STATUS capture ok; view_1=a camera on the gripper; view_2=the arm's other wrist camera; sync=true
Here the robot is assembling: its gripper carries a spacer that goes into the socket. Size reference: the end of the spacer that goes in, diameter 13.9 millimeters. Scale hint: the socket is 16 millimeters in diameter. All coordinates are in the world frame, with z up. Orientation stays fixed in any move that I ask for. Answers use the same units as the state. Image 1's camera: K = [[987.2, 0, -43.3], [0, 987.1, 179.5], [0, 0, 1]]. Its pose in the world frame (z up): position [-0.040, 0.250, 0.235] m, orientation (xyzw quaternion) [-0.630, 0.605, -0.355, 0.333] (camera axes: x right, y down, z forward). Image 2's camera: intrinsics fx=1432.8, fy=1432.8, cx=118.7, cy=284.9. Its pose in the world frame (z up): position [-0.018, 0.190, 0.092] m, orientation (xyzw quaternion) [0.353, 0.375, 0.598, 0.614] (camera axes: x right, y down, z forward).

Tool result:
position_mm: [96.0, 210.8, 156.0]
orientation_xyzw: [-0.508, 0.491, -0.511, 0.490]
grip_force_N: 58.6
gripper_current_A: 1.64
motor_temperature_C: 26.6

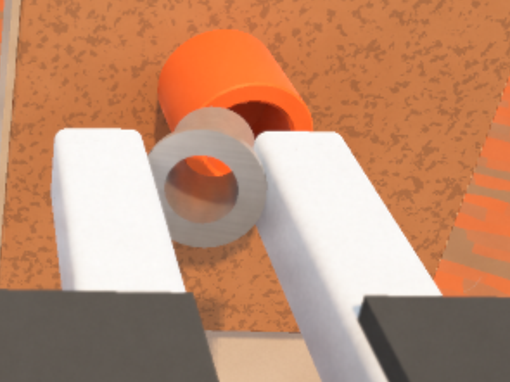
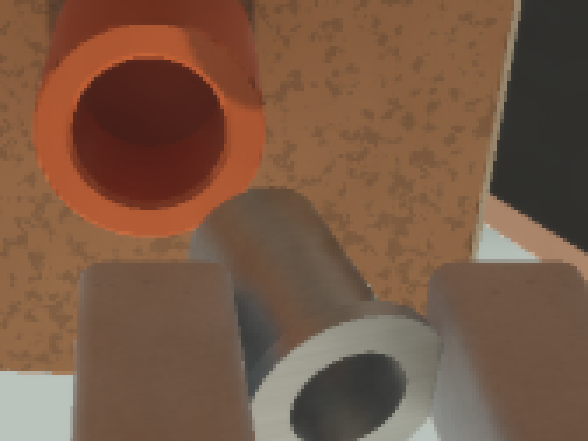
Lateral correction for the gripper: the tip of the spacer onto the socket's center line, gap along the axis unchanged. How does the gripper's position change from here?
[0.4, -10.8, -6.1]
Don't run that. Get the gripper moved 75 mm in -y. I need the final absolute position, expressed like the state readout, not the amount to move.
[96.0, 135.8, 156.0]
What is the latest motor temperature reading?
26.6 C
